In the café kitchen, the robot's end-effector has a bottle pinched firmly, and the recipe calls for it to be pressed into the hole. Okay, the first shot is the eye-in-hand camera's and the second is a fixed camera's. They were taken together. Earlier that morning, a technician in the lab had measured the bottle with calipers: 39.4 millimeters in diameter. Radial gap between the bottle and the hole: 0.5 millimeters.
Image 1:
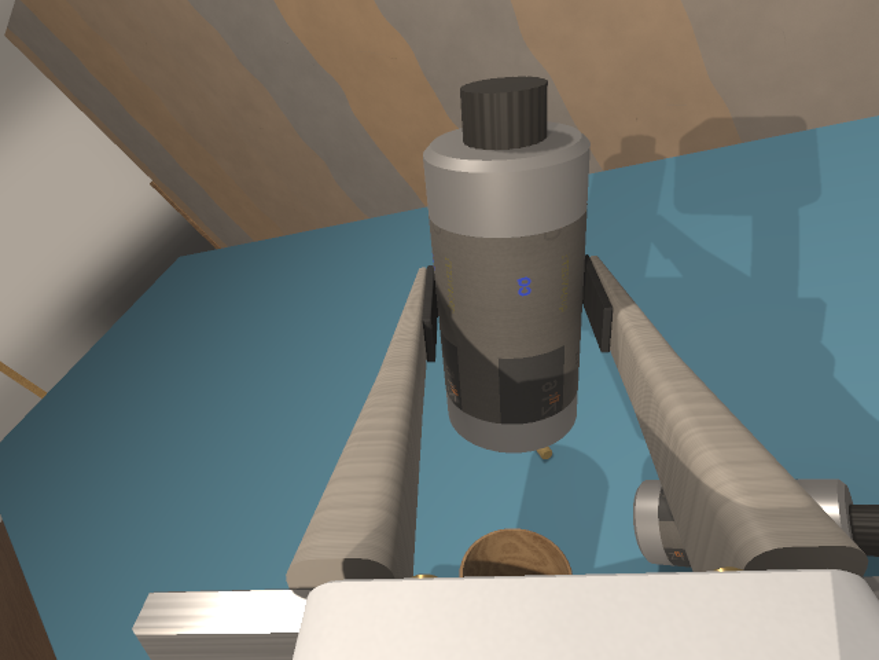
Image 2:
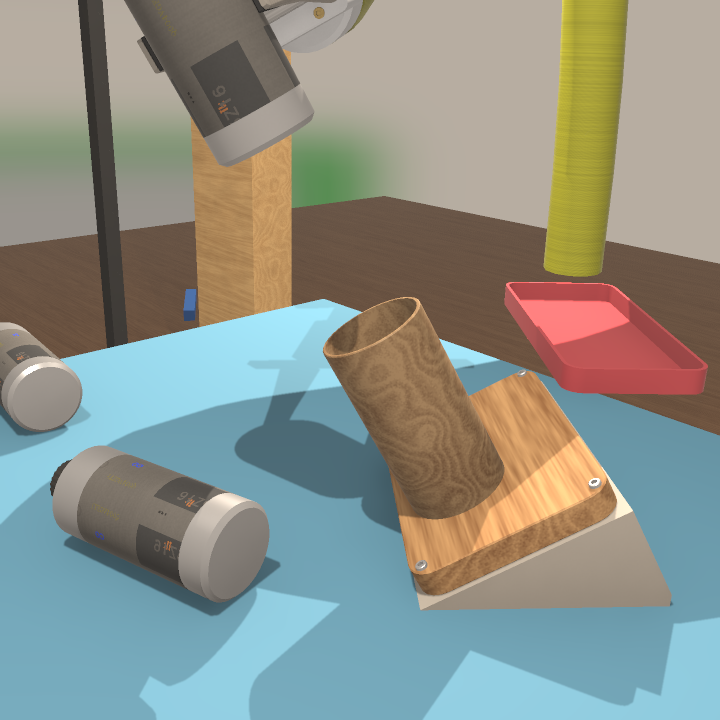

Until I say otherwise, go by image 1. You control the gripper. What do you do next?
It's lined up and straight, so push it straight in.
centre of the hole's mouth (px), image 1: (515, 573)
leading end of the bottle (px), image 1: (511, 412)
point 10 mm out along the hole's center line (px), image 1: (514, 557)
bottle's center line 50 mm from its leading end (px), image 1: (507, 268)
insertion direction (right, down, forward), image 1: [0.10, 0.85, 0.52]
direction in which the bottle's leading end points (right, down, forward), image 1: [0.10, 0.85, 0.52]
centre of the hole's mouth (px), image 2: (370, 325)
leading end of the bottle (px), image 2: (269, 142)
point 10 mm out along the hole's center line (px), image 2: (358, 304)
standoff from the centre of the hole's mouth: 0.0794 m
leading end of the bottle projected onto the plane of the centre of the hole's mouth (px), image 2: (369, 326)
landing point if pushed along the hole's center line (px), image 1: (515, 572)
